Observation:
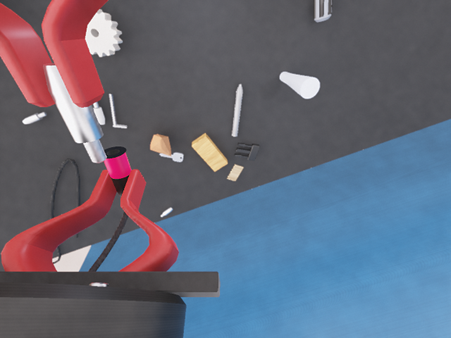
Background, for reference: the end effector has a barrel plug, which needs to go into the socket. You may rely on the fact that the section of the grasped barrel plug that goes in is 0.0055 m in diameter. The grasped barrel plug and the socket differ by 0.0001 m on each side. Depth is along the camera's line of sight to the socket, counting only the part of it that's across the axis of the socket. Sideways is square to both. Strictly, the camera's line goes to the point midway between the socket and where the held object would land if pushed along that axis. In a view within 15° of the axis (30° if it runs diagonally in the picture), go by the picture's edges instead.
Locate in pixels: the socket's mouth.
[113, 152]
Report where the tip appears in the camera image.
[100, 160]
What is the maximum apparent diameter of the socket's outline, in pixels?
14
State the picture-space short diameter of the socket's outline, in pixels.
5
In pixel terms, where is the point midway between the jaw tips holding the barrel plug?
[71, 102]
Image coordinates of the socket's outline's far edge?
[111, 149]
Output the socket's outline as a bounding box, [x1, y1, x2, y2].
[106, 149, 119, 155]
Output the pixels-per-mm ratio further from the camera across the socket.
1.0
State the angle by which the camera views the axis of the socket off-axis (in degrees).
64
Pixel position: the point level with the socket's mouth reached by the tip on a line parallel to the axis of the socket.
[101, 164]
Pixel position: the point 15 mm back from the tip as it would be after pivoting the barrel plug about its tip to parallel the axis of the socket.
[85, 126]
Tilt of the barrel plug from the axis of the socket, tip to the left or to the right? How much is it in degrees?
1° right
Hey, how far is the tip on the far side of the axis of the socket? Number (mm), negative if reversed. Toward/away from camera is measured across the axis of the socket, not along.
-8.4
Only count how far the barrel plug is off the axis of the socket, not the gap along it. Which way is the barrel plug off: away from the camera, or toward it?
toward
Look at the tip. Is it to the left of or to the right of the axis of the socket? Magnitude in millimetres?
5.8 mm left
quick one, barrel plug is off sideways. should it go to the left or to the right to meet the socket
to the right
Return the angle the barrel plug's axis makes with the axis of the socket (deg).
2
